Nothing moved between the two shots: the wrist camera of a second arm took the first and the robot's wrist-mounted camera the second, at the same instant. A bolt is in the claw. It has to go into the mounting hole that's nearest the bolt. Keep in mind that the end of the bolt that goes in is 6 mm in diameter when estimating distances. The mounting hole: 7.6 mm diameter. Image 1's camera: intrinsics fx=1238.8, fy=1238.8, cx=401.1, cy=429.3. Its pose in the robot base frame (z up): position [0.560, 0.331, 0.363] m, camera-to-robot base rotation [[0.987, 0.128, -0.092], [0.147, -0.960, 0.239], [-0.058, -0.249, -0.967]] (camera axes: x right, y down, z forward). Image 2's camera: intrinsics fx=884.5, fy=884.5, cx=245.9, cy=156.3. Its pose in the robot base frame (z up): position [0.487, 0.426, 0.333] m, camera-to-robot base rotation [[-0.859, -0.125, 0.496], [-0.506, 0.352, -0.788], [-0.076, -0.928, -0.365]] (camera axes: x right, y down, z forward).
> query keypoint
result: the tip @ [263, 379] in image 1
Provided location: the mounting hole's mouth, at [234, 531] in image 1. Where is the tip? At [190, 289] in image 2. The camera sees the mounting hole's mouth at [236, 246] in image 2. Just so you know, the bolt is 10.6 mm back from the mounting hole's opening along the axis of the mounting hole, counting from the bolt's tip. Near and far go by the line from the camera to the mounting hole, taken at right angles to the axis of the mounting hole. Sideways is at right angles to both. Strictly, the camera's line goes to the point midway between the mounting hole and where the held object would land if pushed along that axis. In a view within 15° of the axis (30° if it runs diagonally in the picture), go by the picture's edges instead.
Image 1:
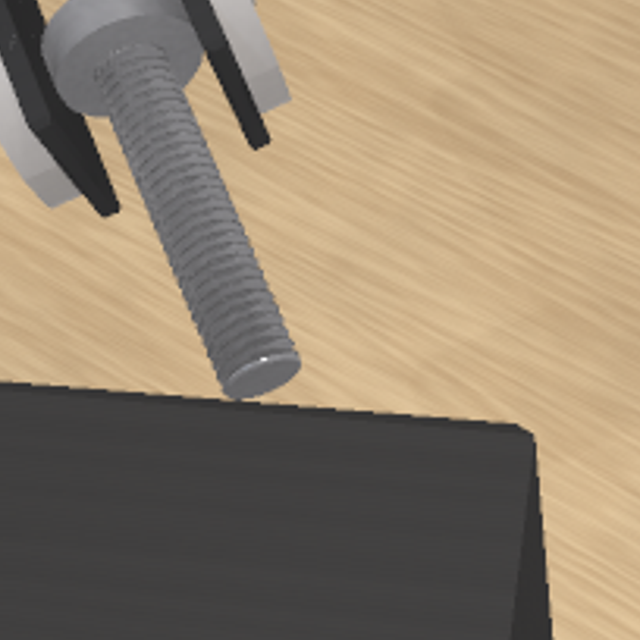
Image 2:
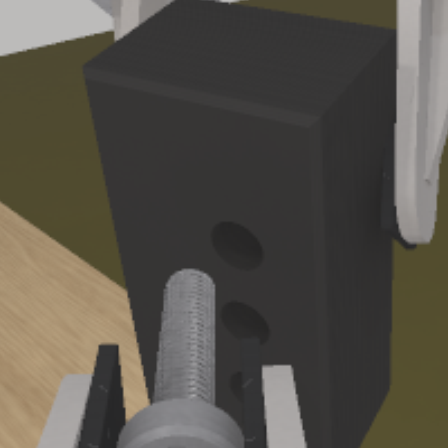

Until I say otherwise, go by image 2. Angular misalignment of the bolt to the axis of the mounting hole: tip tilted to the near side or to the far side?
far side
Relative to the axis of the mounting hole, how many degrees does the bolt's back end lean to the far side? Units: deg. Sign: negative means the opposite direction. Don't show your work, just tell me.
-28
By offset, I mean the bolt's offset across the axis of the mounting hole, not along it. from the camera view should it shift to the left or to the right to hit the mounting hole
to the right
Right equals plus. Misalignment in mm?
-0.9 mm
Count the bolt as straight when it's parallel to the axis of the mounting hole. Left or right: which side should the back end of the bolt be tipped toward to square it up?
Left
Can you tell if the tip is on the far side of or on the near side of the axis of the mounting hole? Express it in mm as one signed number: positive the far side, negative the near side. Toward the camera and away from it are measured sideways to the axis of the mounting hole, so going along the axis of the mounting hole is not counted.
-1.1
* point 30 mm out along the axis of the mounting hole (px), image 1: [317, 163]
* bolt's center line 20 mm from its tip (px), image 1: [163, 144]
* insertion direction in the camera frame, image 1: [-0.15, 0.90, -0.41]
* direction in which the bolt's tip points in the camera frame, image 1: [0.40, 0.87, -0.28]
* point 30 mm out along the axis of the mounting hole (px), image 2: [92, 418]
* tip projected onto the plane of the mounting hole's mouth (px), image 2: [235, 237]
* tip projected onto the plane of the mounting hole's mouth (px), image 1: [231, 523]
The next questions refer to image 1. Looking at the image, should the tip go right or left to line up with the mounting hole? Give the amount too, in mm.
right, 0.3 mm
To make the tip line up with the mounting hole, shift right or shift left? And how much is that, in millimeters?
right, 0.3 mm
